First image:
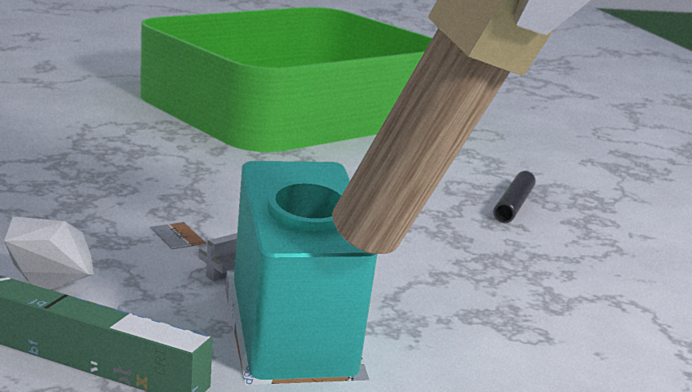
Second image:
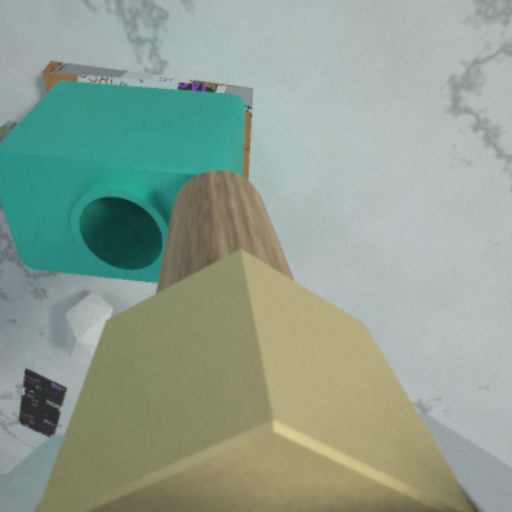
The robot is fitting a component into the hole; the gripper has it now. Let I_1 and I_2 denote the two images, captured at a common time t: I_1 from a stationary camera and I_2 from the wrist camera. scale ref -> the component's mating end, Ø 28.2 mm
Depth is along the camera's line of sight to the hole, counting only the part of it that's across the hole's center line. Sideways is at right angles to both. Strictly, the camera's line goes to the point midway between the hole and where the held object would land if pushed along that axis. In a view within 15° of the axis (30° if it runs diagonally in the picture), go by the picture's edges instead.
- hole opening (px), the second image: [121, 235]
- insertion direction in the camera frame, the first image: [-0.11, 0.87, 0.48]
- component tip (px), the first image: [363, 231]
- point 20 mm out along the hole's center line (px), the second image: [103, 272]
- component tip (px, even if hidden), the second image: [218, 218]
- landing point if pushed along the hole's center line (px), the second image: [221, 206]
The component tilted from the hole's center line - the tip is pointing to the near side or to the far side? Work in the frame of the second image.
far side
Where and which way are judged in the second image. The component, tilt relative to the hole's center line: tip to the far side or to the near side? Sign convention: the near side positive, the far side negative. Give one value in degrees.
-20
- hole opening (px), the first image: [310, 200]
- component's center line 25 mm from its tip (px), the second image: [221, 244]
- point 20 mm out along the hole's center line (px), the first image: [315, 157]
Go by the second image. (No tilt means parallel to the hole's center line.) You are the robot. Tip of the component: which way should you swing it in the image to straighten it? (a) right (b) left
a
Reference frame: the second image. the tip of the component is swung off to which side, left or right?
left
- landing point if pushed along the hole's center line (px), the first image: [361, 245]
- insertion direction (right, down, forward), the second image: [0.14, -0.75, 0.64]
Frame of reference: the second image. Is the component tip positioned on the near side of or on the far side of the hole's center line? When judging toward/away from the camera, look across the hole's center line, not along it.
near side
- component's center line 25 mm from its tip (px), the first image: [393, 182]
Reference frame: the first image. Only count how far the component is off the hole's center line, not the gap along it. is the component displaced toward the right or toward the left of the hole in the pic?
toward the right
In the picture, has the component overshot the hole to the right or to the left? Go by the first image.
It has overshot to the right.
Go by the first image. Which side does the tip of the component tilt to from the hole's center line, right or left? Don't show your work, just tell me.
left
